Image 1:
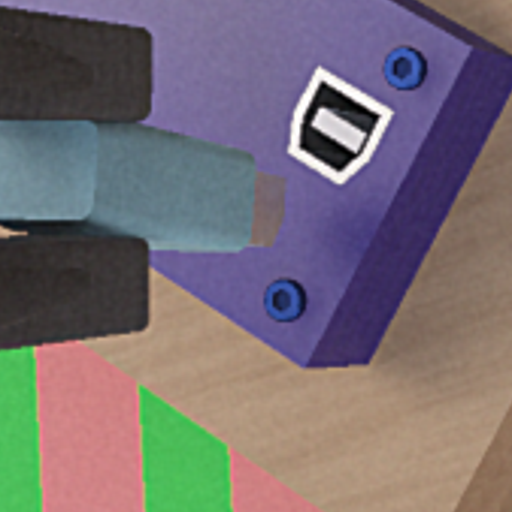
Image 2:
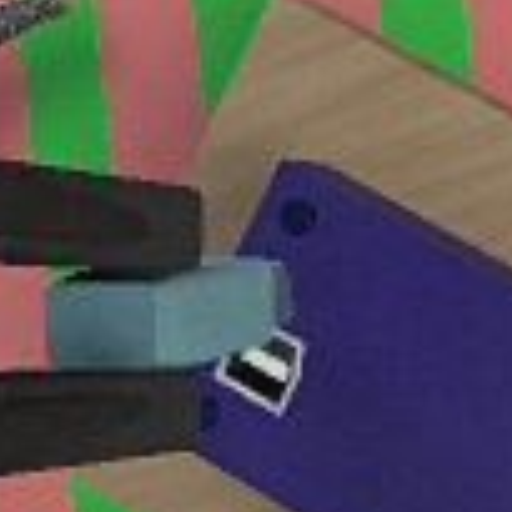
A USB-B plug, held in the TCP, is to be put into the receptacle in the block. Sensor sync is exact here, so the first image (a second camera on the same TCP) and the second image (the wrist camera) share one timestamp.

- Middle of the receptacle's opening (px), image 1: (335, 129)
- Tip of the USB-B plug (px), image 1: (251, 212)
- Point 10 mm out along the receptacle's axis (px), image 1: (288, 121)
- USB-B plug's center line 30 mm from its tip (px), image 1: (85, 179)
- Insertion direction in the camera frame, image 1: [0.35, 0.07, 0.94]
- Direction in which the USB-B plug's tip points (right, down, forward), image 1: [0.32, 0.13, 0.94]
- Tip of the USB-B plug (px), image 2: (262, 291)
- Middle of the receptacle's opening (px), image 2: (263, 362)
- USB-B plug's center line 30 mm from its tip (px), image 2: (138, 317)
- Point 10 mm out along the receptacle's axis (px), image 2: (229, 369)
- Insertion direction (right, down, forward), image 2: [0.21, -0.04, 0.98]
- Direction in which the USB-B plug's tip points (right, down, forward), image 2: [0.24, -0.09, 0.97]
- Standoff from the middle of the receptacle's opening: 10 mm
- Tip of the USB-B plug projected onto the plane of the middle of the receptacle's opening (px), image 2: (293, 289)
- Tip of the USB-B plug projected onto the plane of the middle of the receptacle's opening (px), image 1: (297, 215)

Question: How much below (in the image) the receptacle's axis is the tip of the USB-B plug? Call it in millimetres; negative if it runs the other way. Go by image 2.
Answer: -9

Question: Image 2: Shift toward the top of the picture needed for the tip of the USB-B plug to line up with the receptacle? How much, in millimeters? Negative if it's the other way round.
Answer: -9

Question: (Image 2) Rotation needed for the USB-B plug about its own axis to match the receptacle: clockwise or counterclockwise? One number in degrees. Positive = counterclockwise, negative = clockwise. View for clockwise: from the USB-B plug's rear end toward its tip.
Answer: -28

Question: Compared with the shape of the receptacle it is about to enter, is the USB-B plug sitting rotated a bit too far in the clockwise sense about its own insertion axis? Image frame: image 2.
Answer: No

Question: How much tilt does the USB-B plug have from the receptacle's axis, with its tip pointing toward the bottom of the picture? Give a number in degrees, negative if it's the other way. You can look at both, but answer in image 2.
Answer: -3

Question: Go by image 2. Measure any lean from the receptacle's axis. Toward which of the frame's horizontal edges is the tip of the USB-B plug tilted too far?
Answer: Toward the top edge

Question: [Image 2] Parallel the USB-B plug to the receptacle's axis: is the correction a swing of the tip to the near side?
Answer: No

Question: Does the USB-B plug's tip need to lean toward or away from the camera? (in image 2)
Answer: It needs to lean away from the camera.

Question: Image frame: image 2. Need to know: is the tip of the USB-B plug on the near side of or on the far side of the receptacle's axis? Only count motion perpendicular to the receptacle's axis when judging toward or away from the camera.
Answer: Near side

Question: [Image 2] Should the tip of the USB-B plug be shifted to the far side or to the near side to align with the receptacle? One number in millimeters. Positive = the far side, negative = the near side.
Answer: +5
